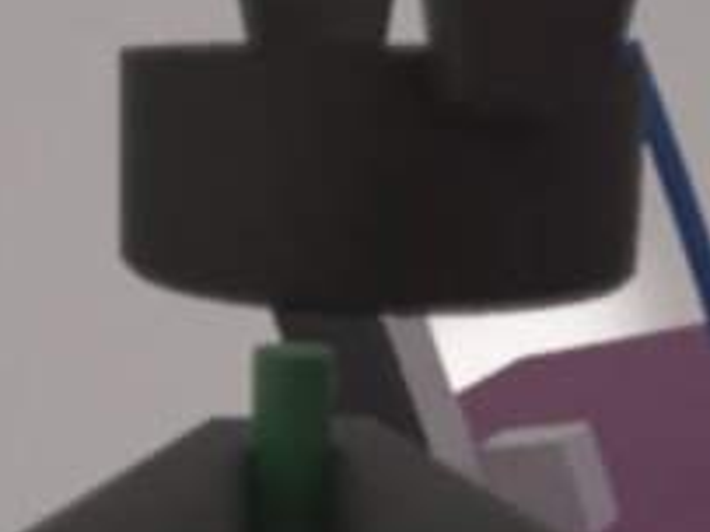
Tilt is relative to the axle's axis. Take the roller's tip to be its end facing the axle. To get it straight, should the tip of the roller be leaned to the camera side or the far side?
Lean it 4° to the camera side.

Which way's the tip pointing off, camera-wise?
Away from the camera.

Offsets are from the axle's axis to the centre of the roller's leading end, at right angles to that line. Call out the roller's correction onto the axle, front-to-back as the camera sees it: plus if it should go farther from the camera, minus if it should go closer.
-2.5 mm

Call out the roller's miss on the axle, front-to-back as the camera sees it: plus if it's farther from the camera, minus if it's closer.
+2.5 mm

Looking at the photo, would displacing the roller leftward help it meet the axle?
Yes
